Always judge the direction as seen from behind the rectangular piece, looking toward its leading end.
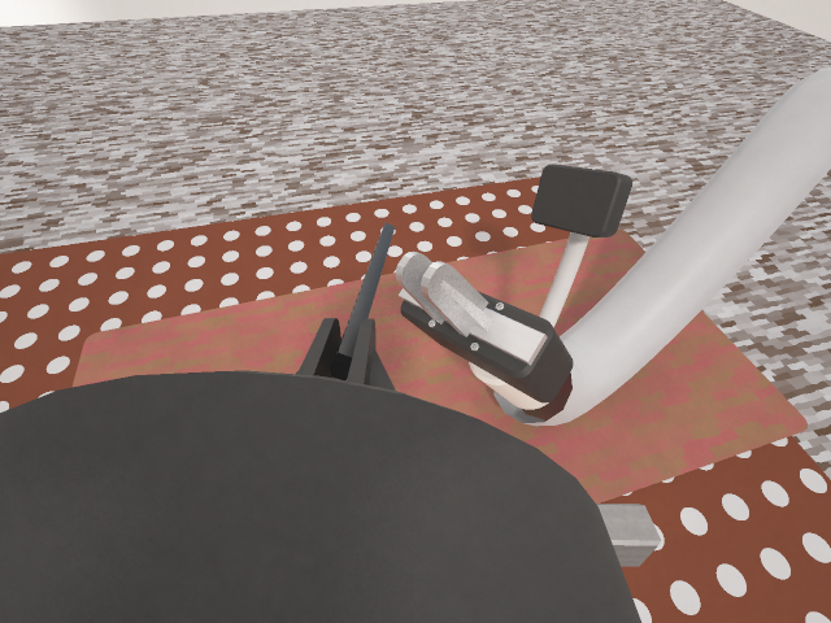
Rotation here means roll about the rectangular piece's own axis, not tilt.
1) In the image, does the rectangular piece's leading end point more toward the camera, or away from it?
Away
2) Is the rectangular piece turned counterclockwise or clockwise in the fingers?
Clockwise
